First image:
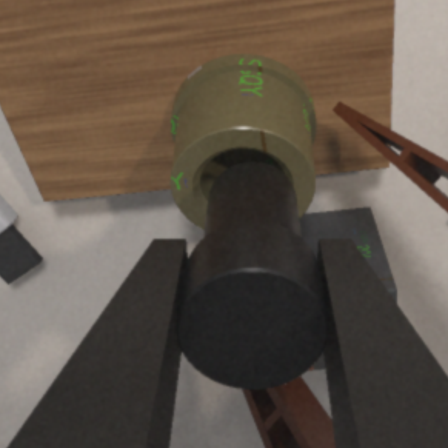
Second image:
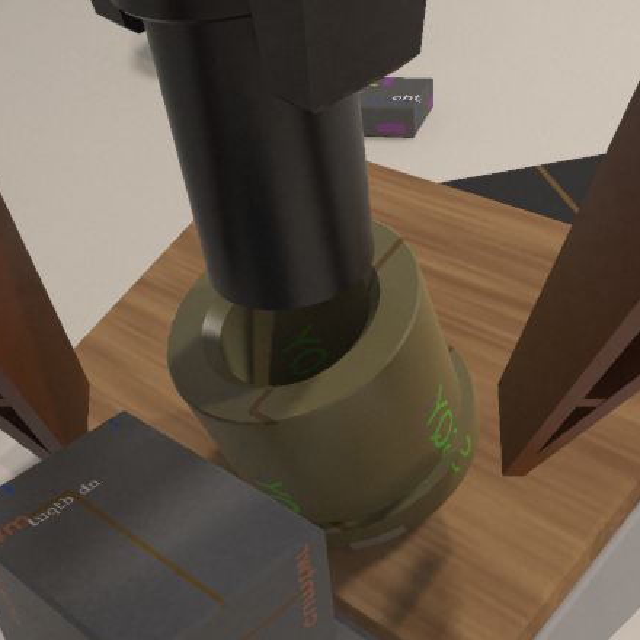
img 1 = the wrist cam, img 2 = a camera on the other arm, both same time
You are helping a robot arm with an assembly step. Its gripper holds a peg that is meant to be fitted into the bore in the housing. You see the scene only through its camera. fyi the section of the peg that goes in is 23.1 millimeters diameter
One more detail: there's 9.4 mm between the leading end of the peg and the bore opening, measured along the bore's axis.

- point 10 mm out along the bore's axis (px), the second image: x=262, y=263
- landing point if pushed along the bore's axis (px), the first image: x=252, y=179
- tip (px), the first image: x=252, y=203
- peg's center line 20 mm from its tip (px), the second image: x=265, y=114
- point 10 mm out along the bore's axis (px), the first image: x=242, y=213
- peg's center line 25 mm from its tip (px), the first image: x=252, y=252
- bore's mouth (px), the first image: x=243, y=188
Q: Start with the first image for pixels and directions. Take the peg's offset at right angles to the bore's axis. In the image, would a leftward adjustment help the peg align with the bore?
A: Yes
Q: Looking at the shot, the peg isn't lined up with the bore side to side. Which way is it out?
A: Right
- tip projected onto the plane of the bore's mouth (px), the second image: x=313, y=305
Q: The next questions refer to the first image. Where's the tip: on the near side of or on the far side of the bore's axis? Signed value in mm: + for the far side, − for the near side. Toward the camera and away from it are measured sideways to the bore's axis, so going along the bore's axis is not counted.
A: -3.0
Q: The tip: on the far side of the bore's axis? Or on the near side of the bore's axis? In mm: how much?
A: 3.0 mm to the near side
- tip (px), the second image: x=290, y=258
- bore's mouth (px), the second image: x=288, y=312
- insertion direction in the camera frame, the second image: [0.35, 0.47, 0.81]
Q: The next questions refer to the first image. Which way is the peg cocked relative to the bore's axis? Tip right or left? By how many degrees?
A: 0°
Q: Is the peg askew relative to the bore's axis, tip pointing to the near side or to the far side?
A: far side
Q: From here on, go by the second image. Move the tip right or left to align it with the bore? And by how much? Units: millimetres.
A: 3.7 mm left
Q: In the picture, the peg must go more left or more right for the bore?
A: More left
